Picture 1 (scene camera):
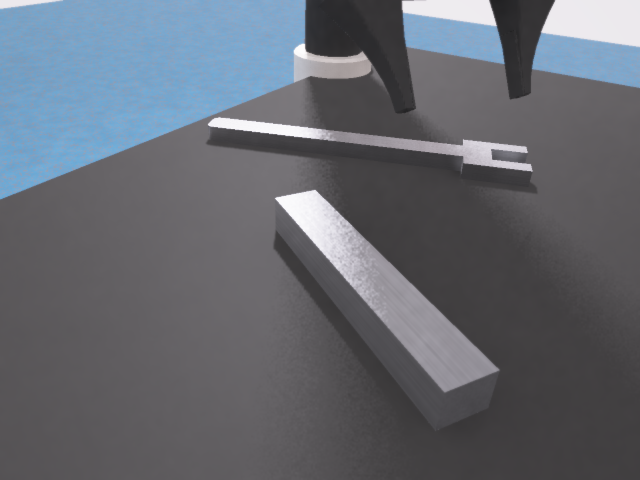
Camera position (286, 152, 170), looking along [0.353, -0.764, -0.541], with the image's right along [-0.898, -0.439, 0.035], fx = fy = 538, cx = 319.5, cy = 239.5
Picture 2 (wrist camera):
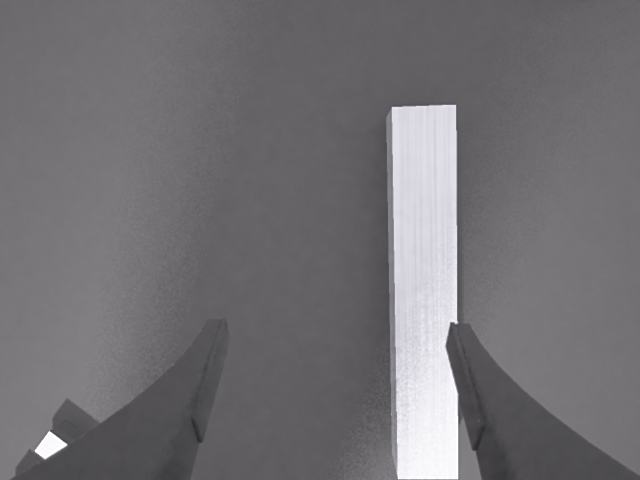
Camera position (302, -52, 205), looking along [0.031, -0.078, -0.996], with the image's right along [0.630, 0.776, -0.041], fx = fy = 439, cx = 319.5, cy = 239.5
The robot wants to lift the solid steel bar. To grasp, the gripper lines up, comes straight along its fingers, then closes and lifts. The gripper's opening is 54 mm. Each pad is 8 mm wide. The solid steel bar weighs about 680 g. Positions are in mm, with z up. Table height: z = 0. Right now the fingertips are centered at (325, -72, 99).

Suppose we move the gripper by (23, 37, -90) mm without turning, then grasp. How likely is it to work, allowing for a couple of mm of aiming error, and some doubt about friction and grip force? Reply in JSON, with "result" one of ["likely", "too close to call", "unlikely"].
{"result": "likely"}

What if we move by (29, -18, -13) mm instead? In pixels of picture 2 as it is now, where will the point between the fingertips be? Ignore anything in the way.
(352, 436)

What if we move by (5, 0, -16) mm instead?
(347, 328)
